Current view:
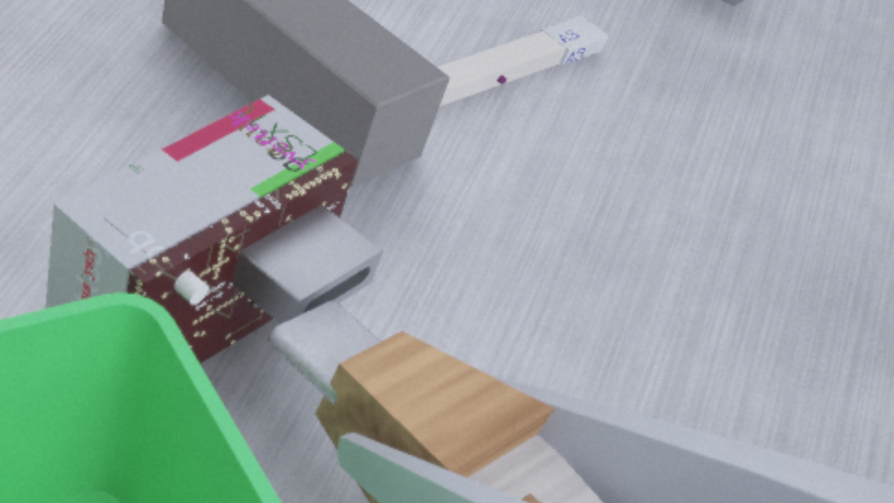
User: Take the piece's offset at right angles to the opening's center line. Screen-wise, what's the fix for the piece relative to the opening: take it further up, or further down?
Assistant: Take it further up on the screen.
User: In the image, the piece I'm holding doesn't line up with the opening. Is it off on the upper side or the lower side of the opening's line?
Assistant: lower
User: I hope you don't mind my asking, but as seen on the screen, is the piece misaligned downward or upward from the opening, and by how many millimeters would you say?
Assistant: Downward, 8.4 mm
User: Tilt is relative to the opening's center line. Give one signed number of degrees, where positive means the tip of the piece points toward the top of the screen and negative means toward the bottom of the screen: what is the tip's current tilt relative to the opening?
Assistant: 3
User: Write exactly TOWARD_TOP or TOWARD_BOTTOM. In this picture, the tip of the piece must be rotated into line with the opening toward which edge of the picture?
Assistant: TOWARD_BOTTOM
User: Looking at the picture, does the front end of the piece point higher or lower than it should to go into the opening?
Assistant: higher
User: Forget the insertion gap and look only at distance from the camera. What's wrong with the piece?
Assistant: Too close to the camera.
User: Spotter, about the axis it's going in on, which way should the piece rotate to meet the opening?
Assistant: Counterclockwise
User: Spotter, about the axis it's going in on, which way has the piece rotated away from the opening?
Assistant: Clockwise
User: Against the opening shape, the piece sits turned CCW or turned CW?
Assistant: CW
